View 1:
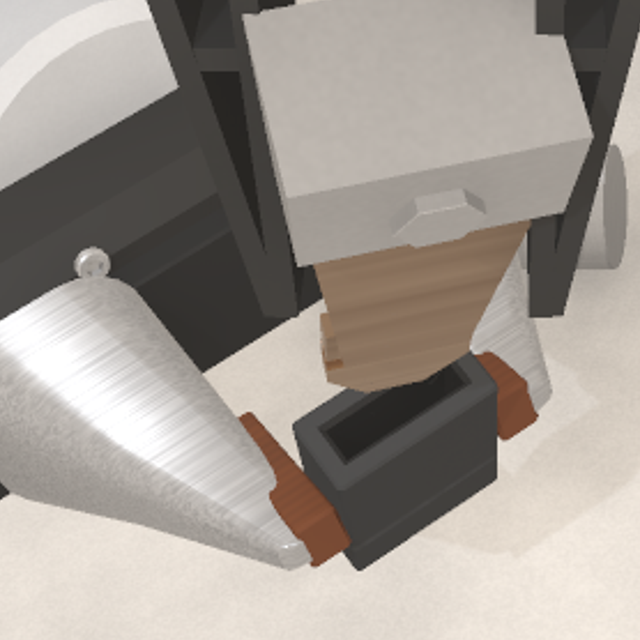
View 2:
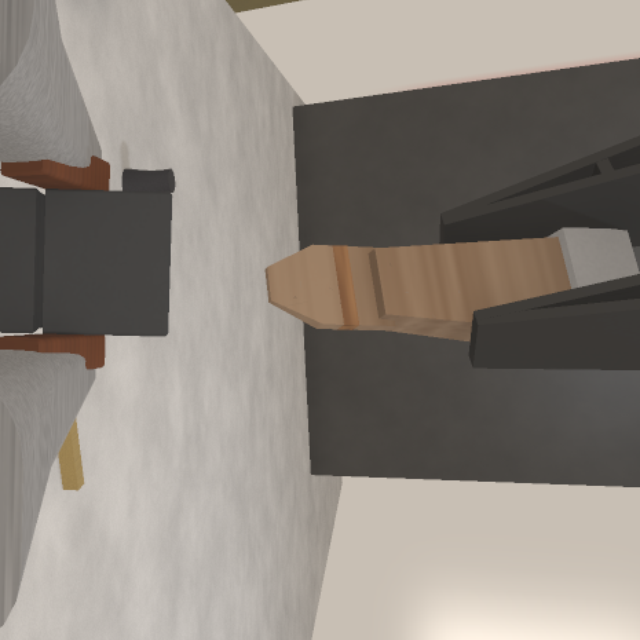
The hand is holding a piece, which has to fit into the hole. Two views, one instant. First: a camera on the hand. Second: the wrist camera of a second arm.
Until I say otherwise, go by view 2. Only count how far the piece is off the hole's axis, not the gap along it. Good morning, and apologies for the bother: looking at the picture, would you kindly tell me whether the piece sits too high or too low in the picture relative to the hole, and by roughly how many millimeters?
Too low, by 2.7 mm
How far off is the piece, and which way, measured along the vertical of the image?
2.7 mm toward the bottom
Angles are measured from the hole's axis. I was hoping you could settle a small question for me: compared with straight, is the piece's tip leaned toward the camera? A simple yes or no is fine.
Yes
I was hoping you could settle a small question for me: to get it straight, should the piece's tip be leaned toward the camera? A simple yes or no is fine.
No
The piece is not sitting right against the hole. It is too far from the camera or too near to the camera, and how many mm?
Too far from the camera, by 5.0 mm.
